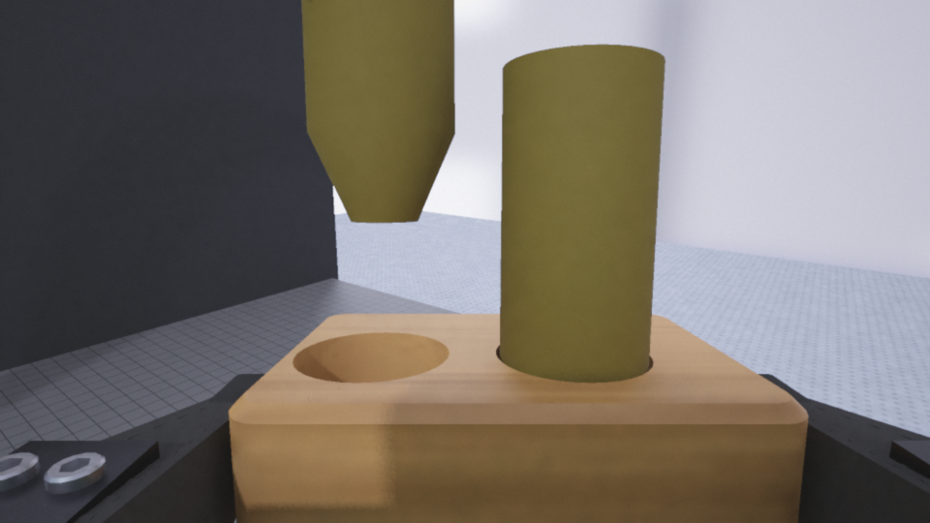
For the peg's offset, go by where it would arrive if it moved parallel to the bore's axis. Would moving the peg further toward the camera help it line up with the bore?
Yes

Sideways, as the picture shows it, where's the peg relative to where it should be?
Too far right
